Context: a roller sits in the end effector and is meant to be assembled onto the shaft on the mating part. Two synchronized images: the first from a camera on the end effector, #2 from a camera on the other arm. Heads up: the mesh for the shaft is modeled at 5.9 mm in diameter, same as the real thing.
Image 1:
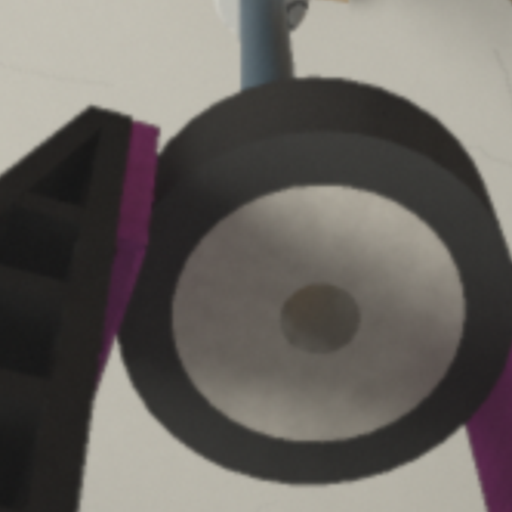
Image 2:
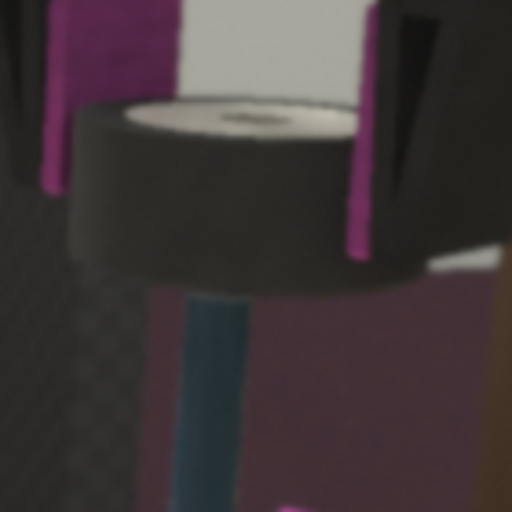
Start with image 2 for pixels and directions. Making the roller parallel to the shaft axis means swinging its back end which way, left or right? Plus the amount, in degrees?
Right, 1°

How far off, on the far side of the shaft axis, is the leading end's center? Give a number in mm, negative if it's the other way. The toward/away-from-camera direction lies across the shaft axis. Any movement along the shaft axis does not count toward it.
-2.4

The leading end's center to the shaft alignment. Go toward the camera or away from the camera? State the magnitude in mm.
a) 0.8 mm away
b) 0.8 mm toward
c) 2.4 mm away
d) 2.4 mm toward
c

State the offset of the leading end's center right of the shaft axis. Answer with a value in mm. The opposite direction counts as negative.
+2.2

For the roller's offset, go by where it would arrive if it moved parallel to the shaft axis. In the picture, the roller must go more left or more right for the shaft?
More left
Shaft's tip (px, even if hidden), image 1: [279, 212]
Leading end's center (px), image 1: [314, 246]
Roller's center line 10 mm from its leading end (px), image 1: [319, 303]
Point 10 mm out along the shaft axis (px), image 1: [283, 266]
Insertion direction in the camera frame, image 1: [-0.14, -0.42, 0.89]
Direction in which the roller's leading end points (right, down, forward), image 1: [-0.12, -0.42, 0.90]
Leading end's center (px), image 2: [247, 263]
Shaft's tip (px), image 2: [219, 295]
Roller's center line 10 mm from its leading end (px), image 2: [254, 148]
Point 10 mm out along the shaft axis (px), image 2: [228, 182]
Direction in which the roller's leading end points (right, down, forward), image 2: [-0.03, 0.97, 0.24]
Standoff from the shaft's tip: 3.5 mm
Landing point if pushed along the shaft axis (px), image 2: [244, 302]
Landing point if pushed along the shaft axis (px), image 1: [312, 227]
